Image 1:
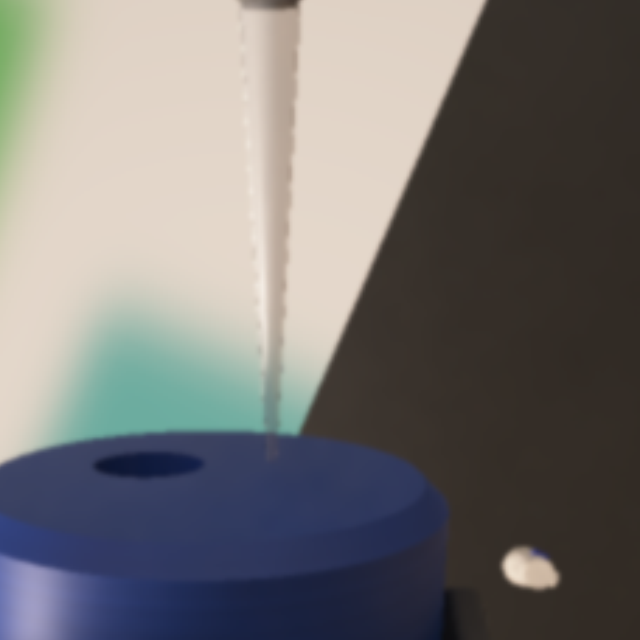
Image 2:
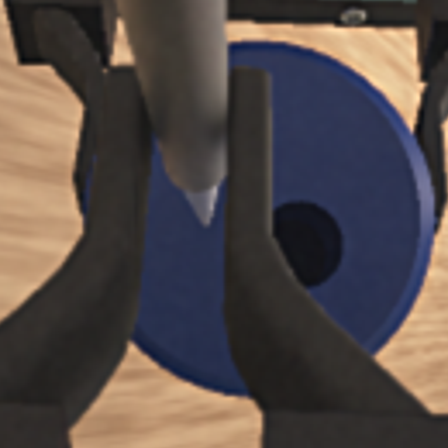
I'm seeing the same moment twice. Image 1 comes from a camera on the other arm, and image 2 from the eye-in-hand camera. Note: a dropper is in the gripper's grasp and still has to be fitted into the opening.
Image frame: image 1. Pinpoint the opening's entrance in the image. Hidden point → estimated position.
x=149, y=464

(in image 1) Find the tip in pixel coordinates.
x=271, y=460

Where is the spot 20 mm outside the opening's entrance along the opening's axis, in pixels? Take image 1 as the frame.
x=143, y=274

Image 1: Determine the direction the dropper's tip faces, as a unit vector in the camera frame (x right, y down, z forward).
[0.02, 0.94, 0.35]

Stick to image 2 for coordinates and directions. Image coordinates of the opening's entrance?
x=300, y=244

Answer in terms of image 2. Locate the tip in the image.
x=205, y=222

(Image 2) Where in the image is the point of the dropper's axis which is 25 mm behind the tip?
x=201, y=191

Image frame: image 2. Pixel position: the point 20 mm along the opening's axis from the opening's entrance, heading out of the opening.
x=306, y=237

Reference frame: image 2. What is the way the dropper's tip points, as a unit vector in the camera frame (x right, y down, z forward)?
[0.02, 0.36, 0.93]

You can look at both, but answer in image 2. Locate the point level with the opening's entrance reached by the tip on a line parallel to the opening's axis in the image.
x=206, y=222

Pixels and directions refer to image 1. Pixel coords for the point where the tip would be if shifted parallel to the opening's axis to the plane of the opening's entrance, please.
x=271, y=469

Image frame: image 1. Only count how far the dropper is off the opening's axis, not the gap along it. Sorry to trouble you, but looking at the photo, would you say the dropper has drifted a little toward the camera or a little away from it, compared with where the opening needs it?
toward

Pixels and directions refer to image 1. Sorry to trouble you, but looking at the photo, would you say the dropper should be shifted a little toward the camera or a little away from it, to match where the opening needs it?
away

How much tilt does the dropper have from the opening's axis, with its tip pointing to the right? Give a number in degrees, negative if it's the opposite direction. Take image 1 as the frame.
1

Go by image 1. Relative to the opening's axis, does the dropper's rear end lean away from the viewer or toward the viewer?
Toward

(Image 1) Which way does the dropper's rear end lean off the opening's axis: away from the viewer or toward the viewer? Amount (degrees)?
5° toward
